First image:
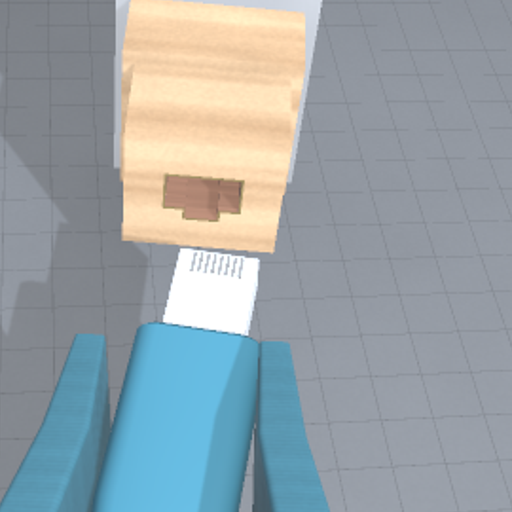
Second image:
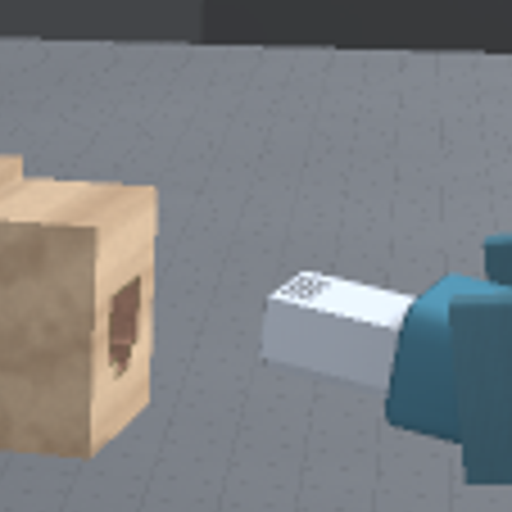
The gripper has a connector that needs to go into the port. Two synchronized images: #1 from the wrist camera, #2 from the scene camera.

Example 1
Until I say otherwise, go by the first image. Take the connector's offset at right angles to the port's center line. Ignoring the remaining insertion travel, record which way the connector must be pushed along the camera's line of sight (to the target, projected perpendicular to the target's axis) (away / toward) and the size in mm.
Away, 1.4 mm

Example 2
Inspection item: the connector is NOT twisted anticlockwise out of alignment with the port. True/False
False

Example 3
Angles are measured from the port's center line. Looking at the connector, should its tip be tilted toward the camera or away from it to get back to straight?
away

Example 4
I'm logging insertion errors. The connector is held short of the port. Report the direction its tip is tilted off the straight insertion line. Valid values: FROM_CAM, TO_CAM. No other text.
TO_CAM

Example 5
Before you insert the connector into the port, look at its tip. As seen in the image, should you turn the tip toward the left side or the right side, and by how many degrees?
The left side, 7.4 degrees

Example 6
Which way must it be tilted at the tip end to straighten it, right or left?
left

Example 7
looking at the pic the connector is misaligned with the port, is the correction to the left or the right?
to the left

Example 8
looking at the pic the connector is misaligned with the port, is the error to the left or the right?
to the right
